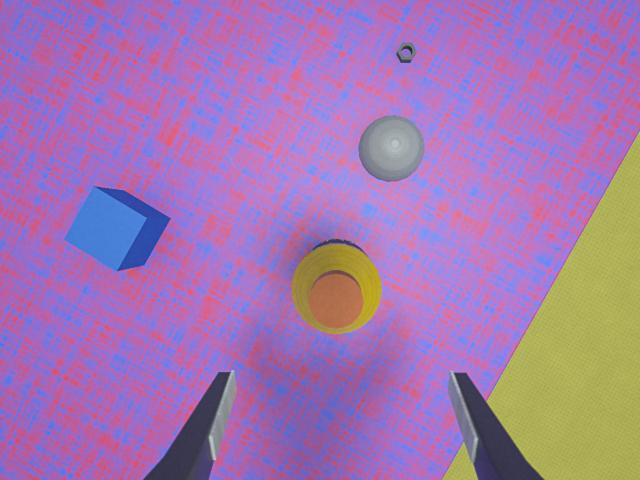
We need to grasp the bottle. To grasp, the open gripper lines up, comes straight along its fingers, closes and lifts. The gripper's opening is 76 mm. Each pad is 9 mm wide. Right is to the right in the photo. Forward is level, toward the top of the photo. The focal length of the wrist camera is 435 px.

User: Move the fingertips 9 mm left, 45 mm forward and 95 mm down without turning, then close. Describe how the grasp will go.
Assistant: A finger catches its edge, and pushes it aside.

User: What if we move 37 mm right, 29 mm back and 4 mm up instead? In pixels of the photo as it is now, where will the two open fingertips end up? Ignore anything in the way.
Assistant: (338, 466) and (559, 469)

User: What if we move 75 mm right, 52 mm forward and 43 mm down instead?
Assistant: (424, 234) and (598, 232)
